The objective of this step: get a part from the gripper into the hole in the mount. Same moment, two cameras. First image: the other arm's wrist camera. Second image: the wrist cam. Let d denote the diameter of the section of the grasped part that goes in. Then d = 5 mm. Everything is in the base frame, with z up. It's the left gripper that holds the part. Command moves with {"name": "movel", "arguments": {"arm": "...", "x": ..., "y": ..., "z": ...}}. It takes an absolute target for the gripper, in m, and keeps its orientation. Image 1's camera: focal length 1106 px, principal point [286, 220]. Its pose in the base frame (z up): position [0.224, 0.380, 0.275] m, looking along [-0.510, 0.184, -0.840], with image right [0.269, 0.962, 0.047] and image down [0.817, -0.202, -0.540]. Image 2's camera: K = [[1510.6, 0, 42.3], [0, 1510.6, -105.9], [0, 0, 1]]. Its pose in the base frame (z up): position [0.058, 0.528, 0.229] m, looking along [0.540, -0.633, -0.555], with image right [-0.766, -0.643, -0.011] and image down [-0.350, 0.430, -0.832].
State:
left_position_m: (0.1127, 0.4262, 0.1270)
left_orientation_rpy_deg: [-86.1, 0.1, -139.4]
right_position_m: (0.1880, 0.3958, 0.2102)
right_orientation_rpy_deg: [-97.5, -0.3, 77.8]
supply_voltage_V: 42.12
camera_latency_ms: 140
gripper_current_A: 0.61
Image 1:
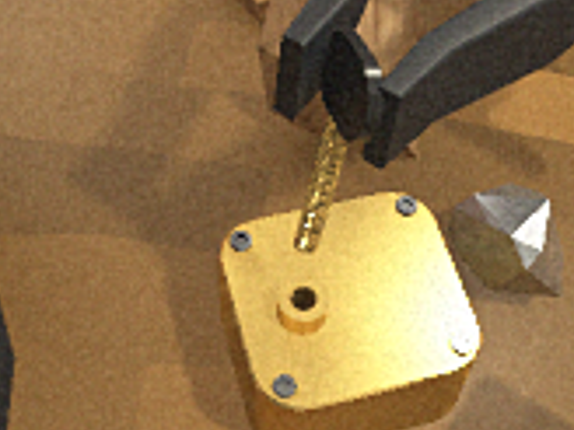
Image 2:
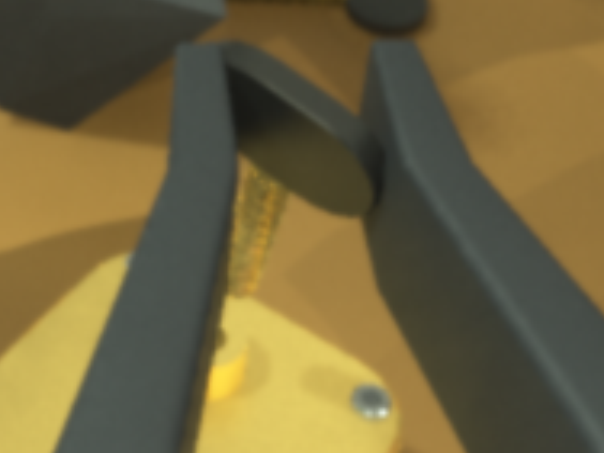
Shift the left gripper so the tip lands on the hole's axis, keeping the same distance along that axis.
{"name": "movel", "arguments": {"arm": "left", "x": 0.1168, "y": 0.4255, "z": 0.1270}}
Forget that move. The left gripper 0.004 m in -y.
{"name": "movel", "arguments": {"arm": "left", "x": 0.1127, "y": 0.4222, "z": 0.1270}}
